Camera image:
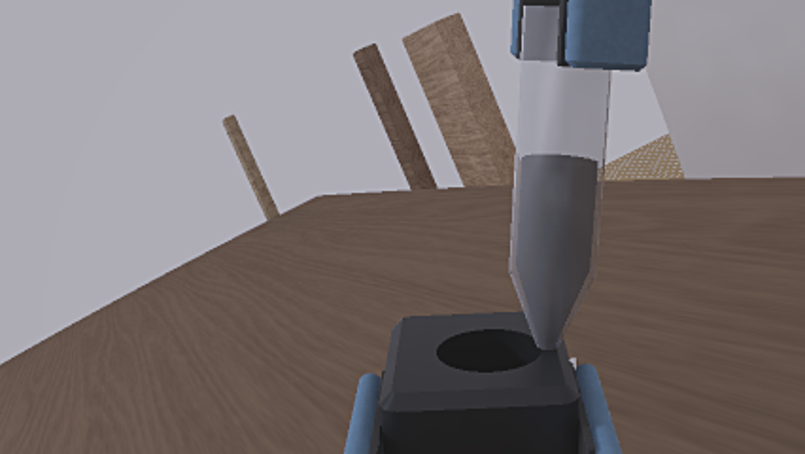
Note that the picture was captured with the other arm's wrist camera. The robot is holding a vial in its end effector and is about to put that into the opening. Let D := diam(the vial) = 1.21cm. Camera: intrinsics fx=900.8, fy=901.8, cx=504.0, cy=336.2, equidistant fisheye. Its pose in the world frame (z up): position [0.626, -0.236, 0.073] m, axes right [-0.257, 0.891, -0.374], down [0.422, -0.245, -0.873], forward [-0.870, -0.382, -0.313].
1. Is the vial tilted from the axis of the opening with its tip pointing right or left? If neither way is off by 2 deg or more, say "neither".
left
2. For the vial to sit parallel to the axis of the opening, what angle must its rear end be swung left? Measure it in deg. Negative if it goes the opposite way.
5
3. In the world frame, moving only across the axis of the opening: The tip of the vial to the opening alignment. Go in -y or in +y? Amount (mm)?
-y, 7.4 mm
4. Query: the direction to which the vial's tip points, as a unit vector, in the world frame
[0.11, -0.41, -0.91]
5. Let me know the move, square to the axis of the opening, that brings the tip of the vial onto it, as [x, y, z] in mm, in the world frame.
[2.1, -7.4, 2.9]
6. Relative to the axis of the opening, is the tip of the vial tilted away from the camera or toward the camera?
toward
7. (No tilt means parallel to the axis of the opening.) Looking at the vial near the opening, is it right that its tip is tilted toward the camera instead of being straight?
Yes
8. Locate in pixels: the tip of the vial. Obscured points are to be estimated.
(547, 346)
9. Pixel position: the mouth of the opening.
(489, 349)
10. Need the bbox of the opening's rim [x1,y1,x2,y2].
[436, 329, 542, 372]
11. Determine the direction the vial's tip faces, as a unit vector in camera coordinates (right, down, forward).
[-0.05, 0.94, 0.34]
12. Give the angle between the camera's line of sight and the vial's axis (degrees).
70 deg
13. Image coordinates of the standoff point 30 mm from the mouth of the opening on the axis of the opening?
(481, 140)
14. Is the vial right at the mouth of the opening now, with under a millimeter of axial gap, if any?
yes
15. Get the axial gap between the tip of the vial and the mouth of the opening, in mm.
0.3 mm
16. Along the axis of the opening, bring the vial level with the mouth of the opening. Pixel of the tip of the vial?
(547, 348)
